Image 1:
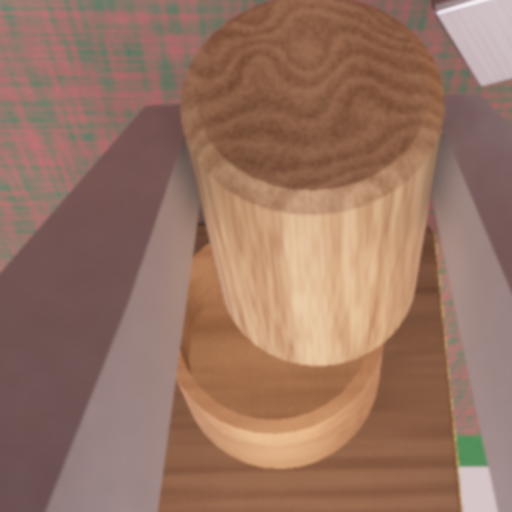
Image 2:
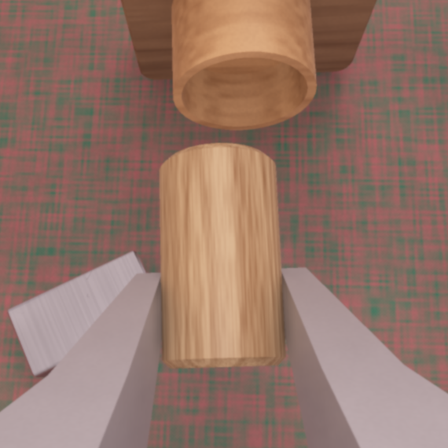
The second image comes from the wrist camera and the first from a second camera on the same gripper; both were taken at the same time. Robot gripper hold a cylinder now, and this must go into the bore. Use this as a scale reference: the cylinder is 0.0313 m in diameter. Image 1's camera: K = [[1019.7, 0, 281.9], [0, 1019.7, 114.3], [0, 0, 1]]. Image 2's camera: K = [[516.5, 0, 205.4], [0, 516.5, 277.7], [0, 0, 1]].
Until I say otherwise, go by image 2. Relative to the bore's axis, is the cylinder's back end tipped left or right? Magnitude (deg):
0 degrees
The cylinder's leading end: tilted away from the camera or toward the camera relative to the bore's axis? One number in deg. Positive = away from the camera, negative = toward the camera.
-2
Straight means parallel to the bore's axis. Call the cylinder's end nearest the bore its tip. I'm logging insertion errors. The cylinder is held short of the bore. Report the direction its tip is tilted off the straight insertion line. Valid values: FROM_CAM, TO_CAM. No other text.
TO_CAM
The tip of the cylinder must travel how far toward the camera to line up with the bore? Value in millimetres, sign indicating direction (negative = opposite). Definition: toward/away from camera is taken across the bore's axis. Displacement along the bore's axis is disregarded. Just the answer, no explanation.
0.3
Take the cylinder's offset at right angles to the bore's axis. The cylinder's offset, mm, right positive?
-8.1 mm
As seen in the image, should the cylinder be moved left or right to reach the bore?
Right
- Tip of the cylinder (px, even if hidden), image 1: (317, 275)
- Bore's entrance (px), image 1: (274, 321)
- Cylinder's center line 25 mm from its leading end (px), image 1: (315, 203)
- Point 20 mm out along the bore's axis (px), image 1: (267, 279)
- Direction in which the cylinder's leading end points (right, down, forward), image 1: [0.04, 0.54, 0.84]
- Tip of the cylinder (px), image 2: (217, 164)
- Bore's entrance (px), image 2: (244, 96)
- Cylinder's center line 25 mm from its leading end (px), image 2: (220, 254)
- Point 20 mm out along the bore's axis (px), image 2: (247, 163)
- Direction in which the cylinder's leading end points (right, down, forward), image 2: [-0.03, -0.98, 0.17]
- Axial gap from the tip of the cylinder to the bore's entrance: 19.7 mm
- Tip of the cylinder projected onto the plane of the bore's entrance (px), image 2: (214, 98)
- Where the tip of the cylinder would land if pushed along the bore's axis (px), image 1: (319, 317)
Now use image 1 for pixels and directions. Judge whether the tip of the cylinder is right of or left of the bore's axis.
Right
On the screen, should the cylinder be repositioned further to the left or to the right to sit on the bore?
It should be repositioned further to the left.
